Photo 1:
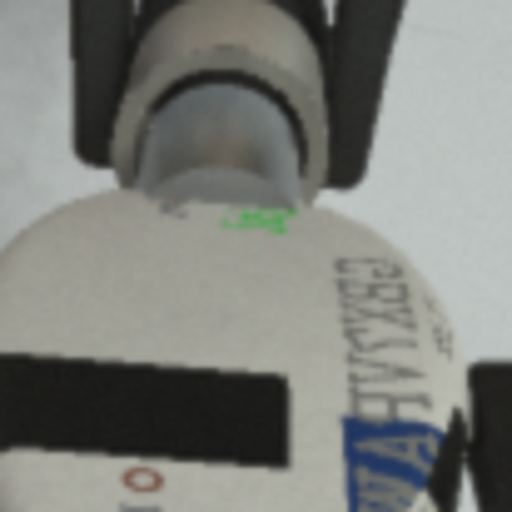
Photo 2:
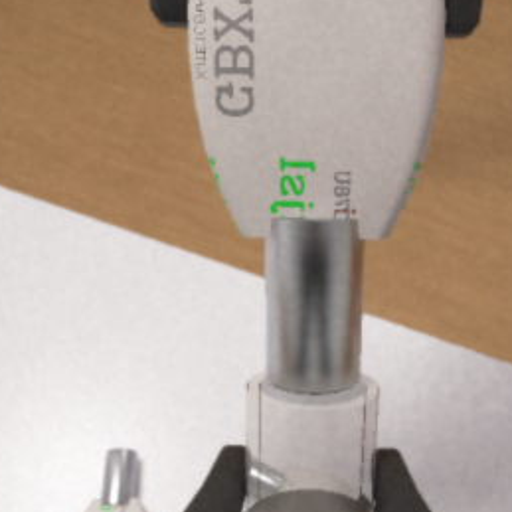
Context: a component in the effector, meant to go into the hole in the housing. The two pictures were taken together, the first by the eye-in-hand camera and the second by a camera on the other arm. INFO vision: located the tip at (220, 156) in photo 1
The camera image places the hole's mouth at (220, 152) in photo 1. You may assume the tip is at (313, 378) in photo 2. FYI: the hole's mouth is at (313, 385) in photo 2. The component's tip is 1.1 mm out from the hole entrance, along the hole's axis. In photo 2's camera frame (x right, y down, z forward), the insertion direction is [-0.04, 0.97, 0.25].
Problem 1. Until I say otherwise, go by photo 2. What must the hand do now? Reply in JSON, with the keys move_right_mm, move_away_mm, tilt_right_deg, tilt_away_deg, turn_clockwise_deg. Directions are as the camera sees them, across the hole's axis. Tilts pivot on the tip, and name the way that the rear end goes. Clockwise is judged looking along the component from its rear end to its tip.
{"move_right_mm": 0.0, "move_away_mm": 0.0, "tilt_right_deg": 1, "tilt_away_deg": 0, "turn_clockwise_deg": 0}
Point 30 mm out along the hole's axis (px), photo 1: (209, 267)
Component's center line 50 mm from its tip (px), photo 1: (211, 377)
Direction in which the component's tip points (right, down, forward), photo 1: [-0.05, -0.22, 0.97]
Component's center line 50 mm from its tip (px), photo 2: (317, 39)
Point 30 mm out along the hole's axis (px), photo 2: (318, 192)
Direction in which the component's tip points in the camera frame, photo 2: [-0.03, 0.97, 0.26]
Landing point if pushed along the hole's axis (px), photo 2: (313, 385)
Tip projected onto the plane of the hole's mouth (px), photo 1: (220, 153)
